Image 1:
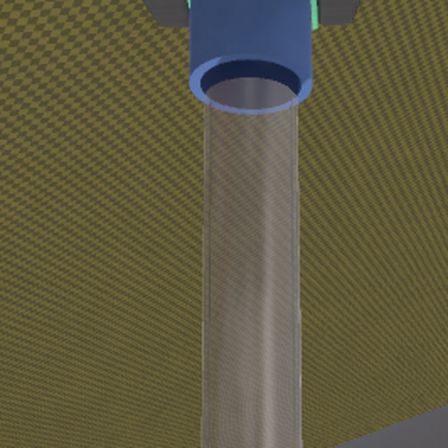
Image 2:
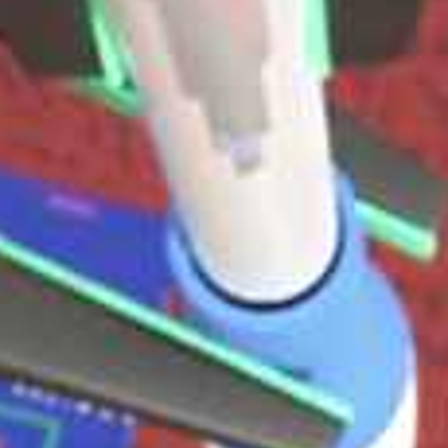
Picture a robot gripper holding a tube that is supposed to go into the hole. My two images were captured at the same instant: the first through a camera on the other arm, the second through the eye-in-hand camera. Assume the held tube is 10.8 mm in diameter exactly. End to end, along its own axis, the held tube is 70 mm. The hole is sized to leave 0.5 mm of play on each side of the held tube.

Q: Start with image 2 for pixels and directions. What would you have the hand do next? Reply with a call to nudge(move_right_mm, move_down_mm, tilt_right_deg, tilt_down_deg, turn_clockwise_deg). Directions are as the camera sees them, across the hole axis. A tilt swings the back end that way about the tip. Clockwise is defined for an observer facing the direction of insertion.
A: nudge(0.0, 0.0, 0, 0, 0)
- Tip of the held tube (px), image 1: [251, 100]
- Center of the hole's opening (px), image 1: [251, 85]
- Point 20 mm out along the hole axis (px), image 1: [251, 245]
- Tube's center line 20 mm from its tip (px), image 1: [251, 261]
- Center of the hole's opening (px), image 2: [264, 233]
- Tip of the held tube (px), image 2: [263, 227]
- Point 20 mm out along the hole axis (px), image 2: [247, 163]
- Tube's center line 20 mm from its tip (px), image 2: [246, 156]
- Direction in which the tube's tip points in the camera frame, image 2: [-0.01, 0.02, 1.00]
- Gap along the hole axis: 2.0 mm
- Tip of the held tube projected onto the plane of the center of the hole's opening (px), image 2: [264, 233]
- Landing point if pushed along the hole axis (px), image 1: [251, 85]
